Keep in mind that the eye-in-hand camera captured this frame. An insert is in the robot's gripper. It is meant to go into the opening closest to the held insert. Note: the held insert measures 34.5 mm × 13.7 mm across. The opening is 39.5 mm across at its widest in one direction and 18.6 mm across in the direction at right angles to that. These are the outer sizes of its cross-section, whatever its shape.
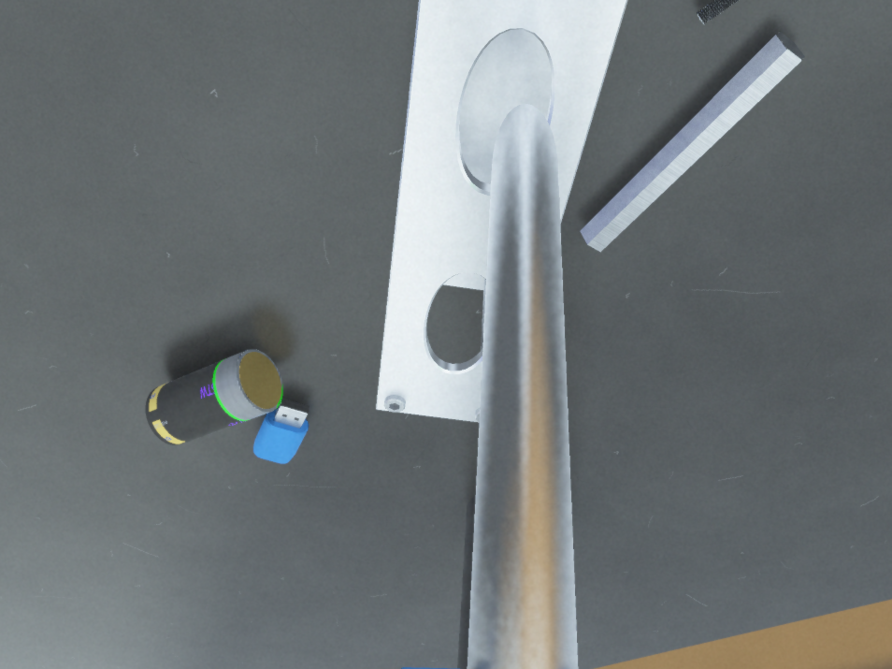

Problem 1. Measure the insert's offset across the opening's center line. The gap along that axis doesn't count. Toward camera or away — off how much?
6 mm away from the camera.
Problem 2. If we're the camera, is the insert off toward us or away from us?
away from us
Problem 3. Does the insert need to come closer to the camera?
Yes.
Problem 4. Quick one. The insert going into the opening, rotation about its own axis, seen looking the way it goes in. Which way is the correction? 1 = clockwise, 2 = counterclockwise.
1
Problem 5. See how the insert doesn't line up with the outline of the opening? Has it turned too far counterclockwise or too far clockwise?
counterclockwise
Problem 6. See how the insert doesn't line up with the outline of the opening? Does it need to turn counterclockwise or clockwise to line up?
clockwise
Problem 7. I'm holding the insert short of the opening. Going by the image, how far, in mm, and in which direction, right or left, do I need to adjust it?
5 mm, left
